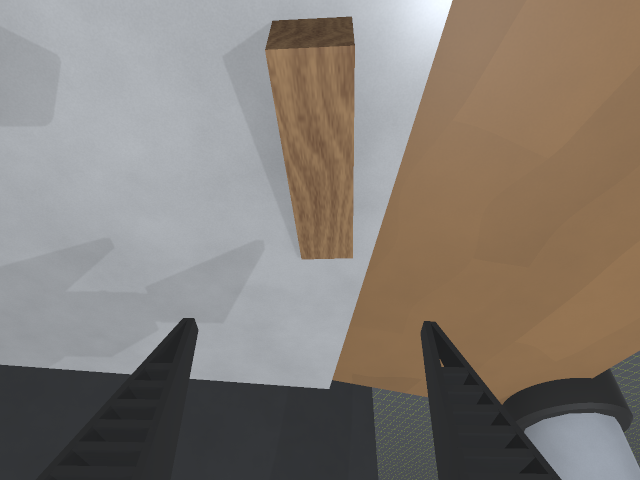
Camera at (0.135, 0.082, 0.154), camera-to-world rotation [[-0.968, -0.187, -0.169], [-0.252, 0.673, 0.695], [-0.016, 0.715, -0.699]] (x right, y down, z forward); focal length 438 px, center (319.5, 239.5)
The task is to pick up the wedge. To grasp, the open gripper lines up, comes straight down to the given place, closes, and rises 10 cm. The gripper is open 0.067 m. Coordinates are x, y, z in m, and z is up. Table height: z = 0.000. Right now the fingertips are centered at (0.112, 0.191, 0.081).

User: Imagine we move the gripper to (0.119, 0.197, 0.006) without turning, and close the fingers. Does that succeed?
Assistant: Yes.

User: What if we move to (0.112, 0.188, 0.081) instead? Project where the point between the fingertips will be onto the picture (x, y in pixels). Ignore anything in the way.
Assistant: (310, 320)

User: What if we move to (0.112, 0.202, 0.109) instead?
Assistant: (295, 434)

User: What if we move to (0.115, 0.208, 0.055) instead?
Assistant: (291, 287)

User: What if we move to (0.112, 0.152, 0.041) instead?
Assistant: (343, 142)

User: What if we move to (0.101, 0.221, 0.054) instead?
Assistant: (319, 311)

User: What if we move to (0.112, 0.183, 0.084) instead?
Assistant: (315, 318)

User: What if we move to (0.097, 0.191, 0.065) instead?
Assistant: (354, 290)

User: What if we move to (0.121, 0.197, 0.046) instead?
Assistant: (283, 246)
